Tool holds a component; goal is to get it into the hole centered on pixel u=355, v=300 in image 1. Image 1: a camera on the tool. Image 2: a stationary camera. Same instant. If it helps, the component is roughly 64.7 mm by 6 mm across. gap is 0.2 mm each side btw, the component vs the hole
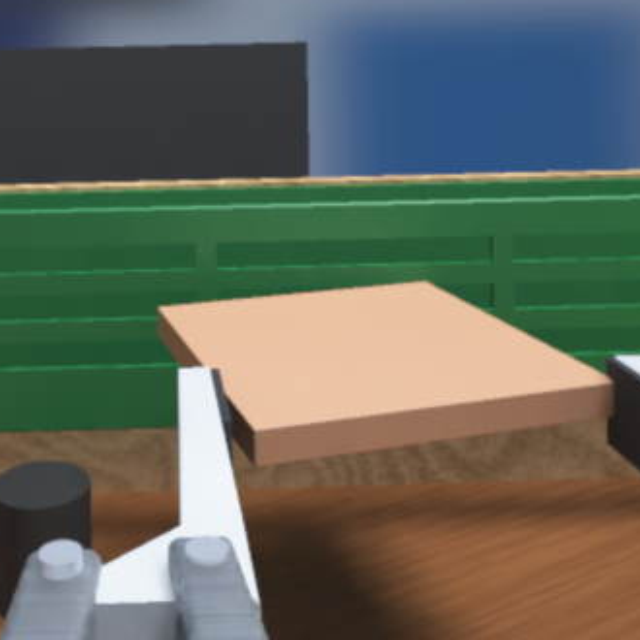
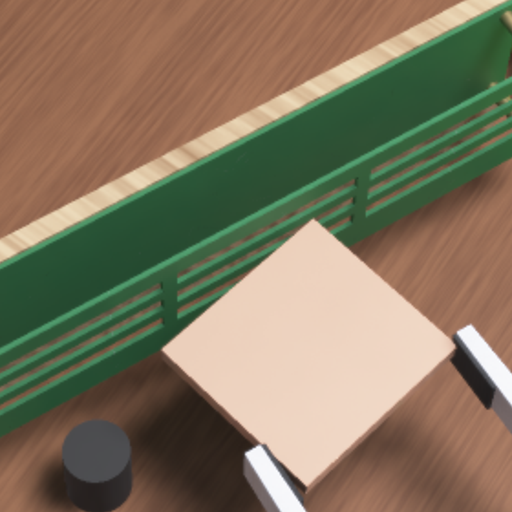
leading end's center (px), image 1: (296, 306)
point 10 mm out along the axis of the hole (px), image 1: (366, 312)
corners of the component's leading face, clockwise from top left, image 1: (157, 306), (424, 281), (425, 306), (157, 334)
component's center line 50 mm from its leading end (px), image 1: (410, 395)
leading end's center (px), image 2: (238, 287)
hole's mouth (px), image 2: (267, 248)
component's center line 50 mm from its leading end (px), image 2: (356, 394)
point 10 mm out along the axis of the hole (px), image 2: (285, 272)
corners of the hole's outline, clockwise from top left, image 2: (177, 291), (356, 195), (354, 206), (177, 301)
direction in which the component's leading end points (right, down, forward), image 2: [-0.71, -0.62, 0.33]
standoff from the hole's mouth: 7 mm
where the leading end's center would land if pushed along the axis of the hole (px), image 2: (225, 269)
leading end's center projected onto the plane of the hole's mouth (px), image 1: (290, 297)
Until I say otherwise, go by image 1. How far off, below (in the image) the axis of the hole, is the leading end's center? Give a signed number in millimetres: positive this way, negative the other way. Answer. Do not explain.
-1
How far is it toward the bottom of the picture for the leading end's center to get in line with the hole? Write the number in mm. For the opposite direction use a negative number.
1
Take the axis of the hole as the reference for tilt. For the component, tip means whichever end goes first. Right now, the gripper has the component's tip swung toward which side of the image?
Left
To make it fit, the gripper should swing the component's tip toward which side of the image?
Right
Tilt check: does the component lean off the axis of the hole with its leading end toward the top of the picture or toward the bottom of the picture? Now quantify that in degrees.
up, 1°
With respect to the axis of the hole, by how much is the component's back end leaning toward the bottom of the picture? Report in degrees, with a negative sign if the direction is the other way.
1
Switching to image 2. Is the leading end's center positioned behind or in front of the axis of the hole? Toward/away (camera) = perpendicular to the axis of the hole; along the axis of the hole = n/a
in front
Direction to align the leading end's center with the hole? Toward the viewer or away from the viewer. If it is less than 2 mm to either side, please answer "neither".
away
